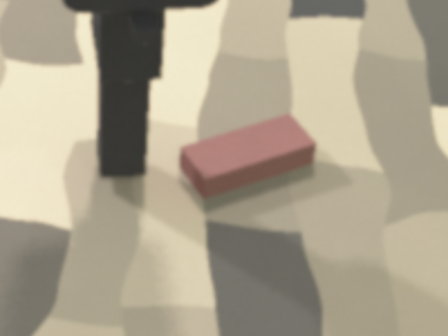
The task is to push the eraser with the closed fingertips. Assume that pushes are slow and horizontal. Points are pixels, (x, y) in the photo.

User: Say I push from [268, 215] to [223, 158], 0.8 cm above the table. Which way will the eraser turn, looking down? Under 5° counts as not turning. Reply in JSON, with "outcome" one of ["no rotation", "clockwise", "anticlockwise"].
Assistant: {"outcome": "clockwise"}
